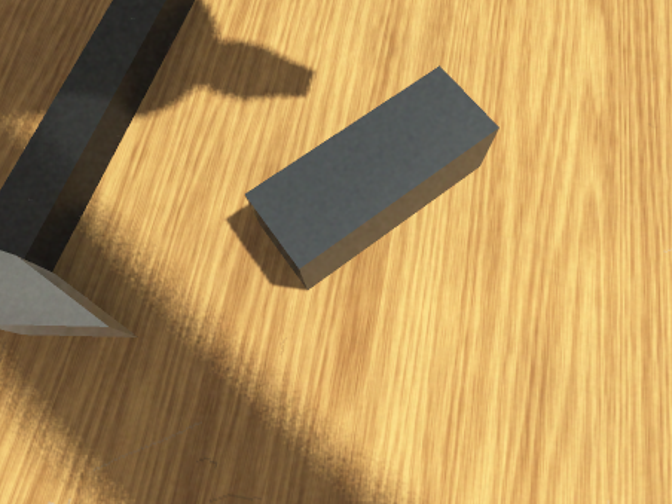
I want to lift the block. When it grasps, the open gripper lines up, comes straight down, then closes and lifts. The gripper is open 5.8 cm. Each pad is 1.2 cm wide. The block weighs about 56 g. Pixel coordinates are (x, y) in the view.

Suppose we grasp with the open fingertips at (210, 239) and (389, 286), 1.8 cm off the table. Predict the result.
It slips out as the fingers close.
